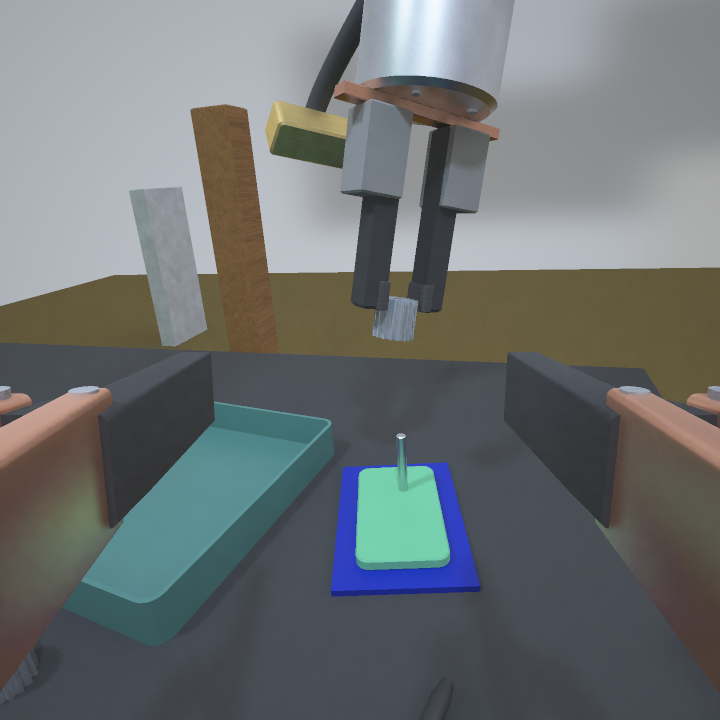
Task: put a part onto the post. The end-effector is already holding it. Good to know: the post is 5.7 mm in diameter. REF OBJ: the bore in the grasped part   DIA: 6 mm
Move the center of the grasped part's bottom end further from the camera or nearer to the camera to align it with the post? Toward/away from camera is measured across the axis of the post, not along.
nearer
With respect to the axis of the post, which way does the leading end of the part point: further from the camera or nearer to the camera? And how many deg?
nearer, 8.7°
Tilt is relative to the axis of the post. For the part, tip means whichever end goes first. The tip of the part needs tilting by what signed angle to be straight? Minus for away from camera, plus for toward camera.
-8.7°
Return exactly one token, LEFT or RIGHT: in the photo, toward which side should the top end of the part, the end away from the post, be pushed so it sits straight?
LEFT
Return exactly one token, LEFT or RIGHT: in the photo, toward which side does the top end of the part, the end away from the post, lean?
RIGHT
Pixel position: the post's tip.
(401, 435)
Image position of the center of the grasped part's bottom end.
(392, 336)
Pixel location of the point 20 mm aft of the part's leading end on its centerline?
(397, 301)
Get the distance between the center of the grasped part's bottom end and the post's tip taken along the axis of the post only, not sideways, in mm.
59.7 mm
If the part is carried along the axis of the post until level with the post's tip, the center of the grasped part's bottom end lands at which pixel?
(396, 431)
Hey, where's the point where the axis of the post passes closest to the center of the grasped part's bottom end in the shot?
(396, 339)
